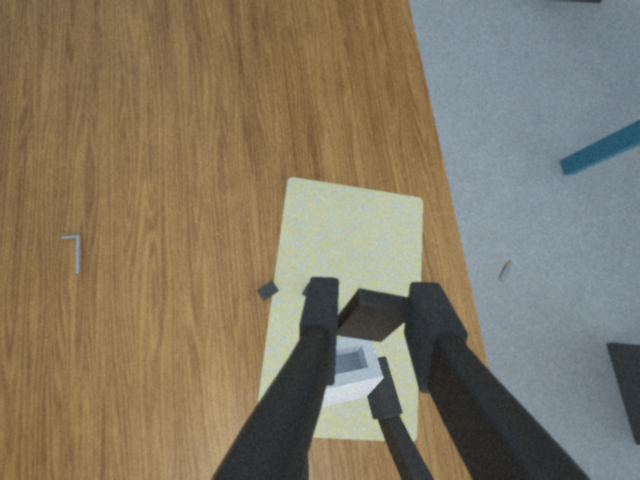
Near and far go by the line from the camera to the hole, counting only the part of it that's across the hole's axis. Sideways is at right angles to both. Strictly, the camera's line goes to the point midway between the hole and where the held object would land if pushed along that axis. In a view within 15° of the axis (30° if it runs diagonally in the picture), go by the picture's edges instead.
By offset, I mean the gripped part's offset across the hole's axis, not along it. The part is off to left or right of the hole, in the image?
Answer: Right

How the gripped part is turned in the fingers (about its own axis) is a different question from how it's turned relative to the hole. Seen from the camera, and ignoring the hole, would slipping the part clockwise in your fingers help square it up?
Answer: Yes

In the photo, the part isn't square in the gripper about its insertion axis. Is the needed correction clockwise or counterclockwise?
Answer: Clockwise

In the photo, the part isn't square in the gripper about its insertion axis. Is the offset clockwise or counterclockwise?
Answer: Counterclockwise

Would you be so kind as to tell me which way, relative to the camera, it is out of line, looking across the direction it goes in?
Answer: Away from the camera

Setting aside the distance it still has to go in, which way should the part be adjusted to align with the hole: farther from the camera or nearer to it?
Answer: Nearer

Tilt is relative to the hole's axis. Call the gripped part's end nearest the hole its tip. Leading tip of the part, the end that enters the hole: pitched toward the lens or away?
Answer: Toward the lens

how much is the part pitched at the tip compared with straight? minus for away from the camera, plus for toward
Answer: +6°

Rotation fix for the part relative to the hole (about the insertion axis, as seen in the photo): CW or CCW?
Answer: CCW

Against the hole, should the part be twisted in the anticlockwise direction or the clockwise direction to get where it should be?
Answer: anticlockwise

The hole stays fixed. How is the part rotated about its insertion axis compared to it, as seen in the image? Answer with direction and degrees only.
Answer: clockwise 15 degrees

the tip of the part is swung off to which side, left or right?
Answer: left
